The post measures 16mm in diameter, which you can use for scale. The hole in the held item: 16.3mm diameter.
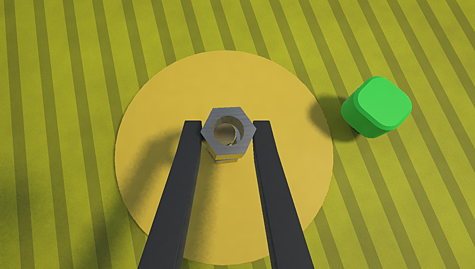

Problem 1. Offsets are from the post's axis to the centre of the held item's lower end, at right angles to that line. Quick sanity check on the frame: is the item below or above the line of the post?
Below
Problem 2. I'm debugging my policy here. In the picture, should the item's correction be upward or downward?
Upward
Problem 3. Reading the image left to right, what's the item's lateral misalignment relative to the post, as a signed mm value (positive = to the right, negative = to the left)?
+1.7 mm
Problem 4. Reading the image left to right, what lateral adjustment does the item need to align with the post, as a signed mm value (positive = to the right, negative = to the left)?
-1.7 mm
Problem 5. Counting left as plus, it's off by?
-1.7 mm
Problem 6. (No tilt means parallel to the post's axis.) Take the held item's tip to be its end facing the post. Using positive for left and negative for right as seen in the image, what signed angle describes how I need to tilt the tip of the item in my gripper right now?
-6°
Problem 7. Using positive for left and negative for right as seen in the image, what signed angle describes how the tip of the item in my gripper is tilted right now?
6°
